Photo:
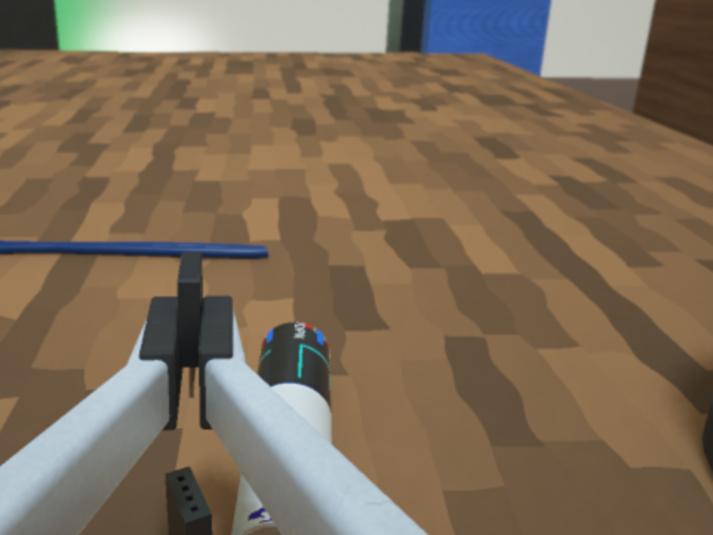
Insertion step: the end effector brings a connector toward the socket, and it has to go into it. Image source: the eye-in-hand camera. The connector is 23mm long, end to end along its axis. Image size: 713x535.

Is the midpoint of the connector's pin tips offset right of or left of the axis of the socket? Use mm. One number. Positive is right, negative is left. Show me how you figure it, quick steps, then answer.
Tip at (192, 383), socket at (187, 492)
Gap along the axis ≈ 18.8 mm
Pushed straight in, it lands at (196, 468)
Its miss has a component of 9.7 px right
Scale that way ≈ 5.57 px/mm
Offset = 9.7 / 5.57 = 1.7 mm
=> 1.7
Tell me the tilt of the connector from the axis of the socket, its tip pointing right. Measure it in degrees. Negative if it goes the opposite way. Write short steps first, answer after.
Tip at (192, 383)
20 mm back along its center line: (190, 281)
If it were straight, that would be at (188, 281)
The difference has a component of 1.7 px right
At about 6.08 px/mm, that's 1.7 / 6.08 = 0.3 mm
Its back end leans asin(0.3 / 20) = 1° that way, so its tip points left
=> -1
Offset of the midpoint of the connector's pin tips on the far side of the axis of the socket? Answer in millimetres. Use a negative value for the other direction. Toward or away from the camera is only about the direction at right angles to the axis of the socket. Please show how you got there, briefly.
Tip at (192, 383), socket at (187, 492)
Gap along the axis ≈ 18.8 mm
Pushed straight in, it lands at (196, 468)
Its miss has a component of 23.3 px away from the camera
Scale that way ≈ 4.07 px/mm
Offset = 23.3 / 4.07 = 5.7 mm
=> 5.7
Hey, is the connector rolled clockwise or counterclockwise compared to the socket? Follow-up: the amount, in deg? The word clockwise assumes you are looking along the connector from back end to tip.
clockwise, 21°
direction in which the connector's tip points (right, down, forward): [-0.02, 0.94, 0.33]
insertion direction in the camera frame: [-0.01, 0.94, 0.34]
